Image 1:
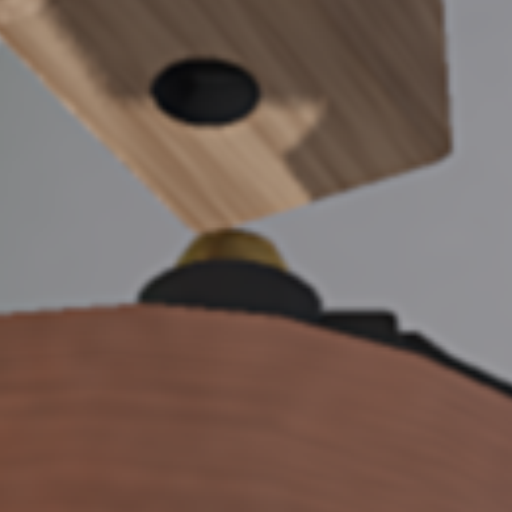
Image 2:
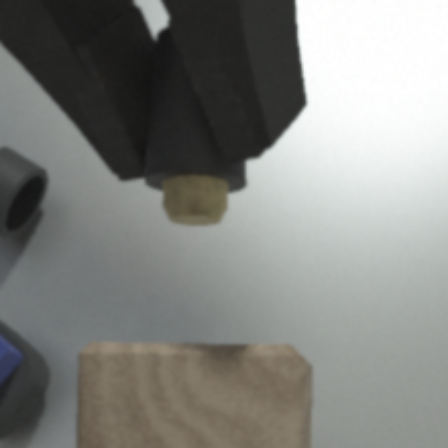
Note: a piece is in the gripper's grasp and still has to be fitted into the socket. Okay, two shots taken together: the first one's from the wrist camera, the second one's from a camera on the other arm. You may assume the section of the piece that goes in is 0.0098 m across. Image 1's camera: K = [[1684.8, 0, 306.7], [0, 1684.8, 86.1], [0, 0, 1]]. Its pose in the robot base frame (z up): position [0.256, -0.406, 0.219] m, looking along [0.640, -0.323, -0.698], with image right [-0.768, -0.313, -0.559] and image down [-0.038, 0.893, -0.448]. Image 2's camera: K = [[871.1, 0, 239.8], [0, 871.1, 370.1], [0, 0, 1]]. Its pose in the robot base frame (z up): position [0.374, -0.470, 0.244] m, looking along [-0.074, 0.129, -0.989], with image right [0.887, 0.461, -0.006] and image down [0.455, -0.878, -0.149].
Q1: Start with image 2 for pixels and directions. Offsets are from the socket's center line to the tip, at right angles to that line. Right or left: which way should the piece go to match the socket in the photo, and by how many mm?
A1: Right, 3.7 mm
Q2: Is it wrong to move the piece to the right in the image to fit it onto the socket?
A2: No
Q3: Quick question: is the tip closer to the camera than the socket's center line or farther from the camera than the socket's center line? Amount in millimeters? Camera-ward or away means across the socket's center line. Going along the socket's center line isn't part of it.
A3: Farther, 0.3 mm
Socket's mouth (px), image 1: (205, 93)
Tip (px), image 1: (232, 255)
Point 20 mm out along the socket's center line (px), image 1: (194, 276)
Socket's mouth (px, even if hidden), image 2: (217, 350)
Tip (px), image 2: (195, 220)
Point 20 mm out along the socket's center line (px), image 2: (220, 215)
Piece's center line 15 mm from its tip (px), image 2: (197, 120)
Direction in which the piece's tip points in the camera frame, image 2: [-0.02, 1.00, -0.03]
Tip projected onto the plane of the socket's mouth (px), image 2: (192, 350)
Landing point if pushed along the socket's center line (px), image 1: (239, 79)
